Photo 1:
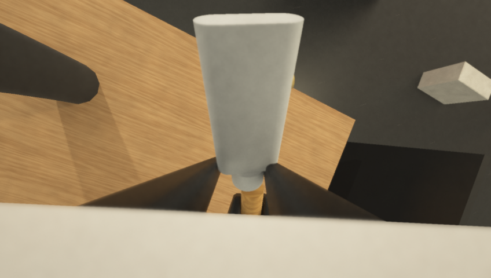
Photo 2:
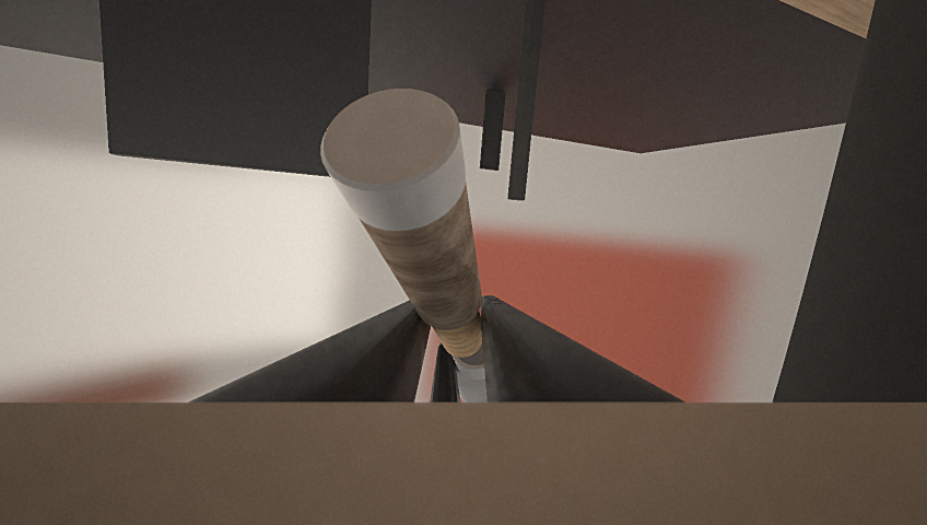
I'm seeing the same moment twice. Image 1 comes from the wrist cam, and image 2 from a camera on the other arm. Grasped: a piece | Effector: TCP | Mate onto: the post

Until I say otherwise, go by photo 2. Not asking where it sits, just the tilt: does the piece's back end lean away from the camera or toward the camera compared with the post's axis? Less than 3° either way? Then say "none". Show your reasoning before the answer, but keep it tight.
Leading end at (474, 344)
50 mm back along its center line: (485, 379)
If it were straight, that would be at (482, 371)
The difference has a component of 8.8 px toward the camera
At about 2.11 px/mm, that's 8.8 / 2.11 = 4.2 mm
Its back end leans asin(4.2 / 50) = 5° that way, so its leading end points away from the camera
Answer: toward
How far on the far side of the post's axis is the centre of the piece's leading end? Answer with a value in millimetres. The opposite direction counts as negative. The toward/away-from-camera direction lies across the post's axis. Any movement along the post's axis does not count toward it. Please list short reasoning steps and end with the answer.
Photo 2: leading end at (474, 344), post at (462, 336)
Photo 1: leading end at (247, 177), post at (252, 188)
Let g be the gap along the axis, d the offset away from photo 2's camera, and s the offset to the right in photo 2
s ≈ 3.4 mm
In photo 2 it looks 4.3 mm out along the axis: 0.3 g - 0.95 d + 0.04 s = 4.3
In photo 1 it looks 5.9 mm out along the axis: 0.59 g + 0.8 d + 0.12 s = 5.9
Solving: g = 10.7 mm, d = -1.0 mm
Answer: -1.0
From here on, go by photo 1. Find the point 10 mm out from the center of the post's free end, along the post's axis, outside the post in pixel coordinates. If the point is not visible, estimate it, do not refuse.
(253, 178)
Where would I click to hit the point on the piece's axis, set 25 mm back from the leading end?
(247, 148)
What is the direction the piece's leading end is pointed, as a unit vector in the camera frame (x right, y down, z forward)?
[-0.01, 0.72, 0.69]
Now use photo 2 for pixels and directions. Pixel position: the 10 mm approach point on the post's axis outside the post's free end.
(465, 343)
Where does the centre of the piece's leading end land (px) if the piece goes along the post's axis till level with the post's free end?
(472, 335)
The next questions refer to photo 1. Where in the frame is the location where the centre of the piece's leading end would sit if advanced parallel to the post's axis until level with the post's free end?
(247, 188)
